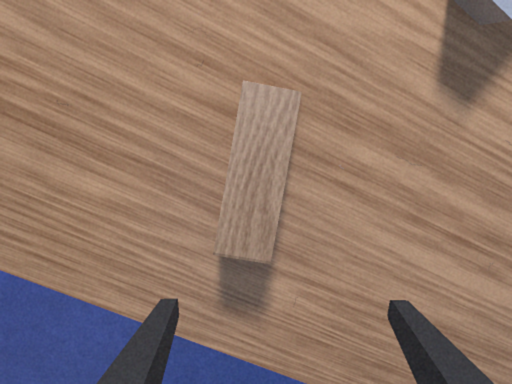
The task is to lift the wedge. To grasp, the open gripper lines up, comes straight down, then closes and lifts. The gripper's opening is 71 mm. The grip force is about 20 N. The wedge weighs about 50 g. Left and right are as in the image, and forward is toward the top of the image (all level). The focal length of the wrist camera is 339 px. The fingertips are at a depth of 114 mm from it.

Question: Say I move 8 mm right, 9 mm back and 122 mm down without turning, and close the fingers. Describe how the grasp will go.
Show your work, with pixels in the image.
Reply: Open fingertips: [228, 197] and [332, 198]
Their height above the table: 14 mm
Way in: a finger hits the wedge at [220, 209].
Answer: A finger hits the wedge on the way in.

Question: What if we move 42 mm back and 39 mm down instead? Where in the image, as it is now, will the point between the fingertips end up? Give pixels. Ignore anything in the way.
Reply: [274, 322]

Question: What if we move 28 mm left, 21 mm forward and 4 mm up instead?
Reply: [193, 260]
